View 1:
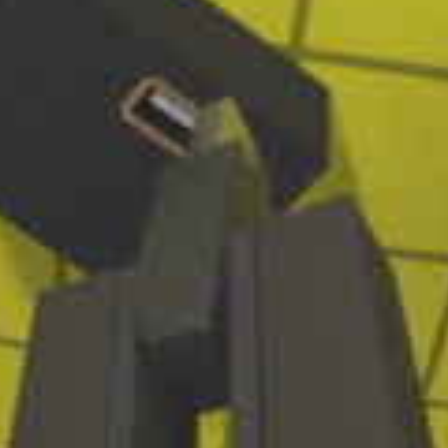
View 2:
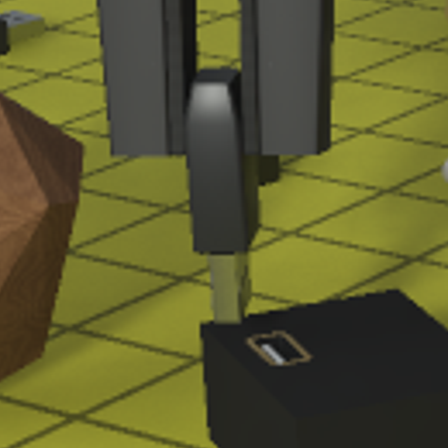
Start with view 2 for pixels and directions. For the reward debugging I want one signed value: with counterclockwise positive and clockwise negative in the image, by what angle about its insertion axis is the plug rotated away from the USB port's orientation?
-27.5°
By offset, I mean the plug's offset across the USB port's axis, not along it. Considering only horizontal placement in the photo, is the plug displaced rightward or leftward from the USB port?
It's displaced leftward.
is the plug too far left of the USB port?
yes
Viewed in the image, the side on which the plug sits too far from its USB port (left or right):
Left
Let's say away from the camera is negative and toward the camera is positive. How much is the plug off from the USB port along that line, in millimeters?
-2.9 mm
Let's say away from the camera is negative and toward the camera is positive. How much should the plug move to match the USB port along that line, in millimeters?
+2.9 mm
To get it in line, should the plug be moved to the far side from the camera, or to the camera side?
To the camera side, 2.9 mm.
